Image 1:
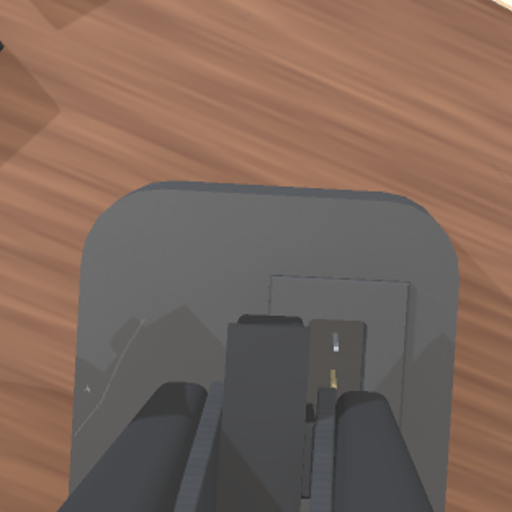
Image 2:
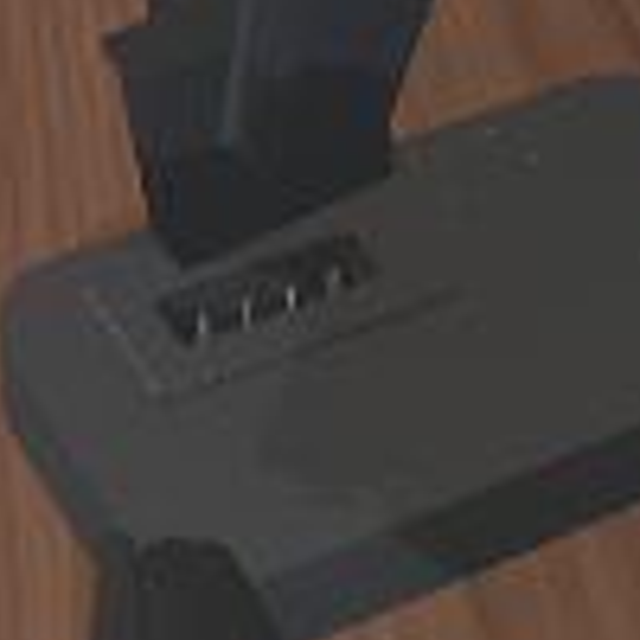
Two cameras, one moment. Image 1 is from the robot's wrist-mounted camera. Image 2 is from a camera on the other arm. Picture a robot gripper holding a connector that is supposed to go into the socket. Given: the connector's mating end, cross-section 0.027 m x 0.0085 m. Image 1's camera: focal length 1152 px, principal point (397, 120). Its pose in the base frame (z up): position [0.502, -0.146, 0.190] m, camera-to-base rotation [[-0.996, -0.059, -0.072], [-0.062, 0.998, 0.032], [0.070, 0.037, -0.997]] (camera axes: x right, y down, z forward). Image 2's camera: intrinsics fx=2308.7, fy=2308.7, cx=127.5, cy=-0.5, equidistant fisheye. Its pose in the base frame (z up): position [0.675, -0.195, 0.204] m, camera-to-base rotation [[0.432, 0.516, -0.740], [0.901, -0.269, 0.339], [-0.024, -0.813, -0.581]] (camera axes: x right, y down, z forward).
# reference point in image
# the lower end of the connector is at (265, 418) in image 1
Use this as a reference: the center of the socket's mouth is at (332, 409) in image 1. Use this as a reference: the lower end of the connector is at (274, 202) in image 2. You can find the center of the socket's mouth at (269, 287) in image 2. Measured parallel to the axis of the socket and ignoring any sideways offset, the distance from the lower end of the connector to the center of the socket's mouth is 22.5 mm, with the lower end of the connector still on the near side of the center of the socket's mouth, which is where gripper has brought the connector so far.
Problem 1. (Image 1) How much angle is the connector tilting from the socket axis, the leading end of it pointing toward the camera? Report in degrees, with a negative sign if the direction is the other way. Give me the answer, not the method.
-8
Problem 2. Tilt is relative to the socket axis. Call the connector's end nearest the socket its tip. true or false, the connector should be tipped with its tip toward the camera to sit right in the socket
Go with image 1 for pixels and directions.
true
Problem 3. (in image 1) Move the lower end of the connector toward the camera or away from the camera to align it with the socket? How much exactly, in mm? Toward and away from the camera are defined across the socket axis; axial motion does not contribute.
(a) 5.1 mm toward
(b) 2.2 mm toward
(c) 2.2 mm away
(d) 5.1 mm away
d
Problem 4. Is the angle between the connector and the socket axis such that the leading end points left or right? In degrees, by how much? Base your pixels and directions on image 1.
Left, 1°
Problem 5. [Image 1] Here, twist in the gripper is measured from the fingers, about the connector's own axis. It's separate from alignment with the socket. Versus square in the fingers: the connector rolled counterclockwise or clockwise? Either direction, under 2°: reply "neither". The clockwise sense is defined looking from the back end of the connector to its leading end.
neither
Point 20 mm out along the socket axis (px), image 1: (334, 452)
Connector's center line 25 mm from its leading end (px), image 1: (261, 455)
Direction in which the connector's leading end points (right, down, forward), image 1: [-0.10, 0.10, 0.99]
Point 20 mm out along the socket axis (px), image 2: (271, 158)
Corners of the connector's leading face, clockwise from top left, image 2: (148, 230), (360, 133), (398, 175), (182, 275)
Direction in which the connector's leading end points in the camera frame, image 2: [0.16, 0.78, 0.61]
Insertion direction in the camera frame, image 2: [0.02, 0.81, 0.58]
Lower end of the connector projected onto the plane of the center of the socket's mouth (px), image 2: (270, 349)
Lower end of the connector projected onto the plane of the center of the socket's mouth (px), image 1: (271, 374)
